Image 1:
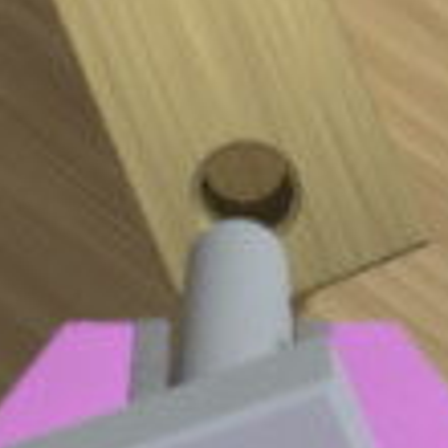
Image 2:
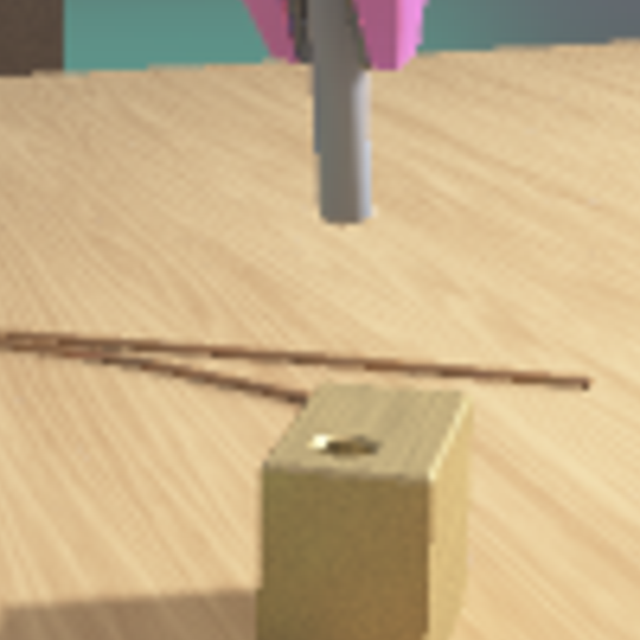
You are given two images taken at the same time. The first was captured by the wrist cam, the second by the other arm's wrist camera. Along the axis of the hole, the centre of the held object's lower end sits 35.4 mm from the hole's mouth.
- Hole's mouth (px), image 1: [246, 195]
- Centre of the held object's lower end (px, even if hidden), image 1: [236, 265]
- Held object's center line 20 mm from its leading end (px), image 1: [233, 356]
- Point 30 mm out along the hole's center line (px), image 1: [248, 257]
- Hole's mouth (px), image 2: [344, 445]
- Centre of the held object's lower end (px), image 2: [346, 219]
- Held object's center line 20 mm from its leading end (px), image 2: [339, 88]
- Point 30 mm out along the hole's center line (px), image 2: [349, 255]
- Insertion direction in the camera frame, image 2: [0.03, 0.96, 0.29]
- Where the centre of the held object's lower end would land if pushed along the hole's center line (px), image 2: [341, 443]
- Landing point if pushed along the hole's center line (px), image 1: [236, 189]

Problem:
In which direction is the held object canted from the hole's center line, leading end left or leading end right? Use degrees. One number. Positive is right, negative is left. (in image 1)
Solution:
0.7

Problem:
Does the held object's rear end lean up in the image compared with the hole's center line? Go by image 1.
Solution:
No

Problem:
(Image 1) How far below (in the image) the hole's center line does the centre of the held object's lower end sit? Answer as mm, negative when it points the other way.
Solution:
-1
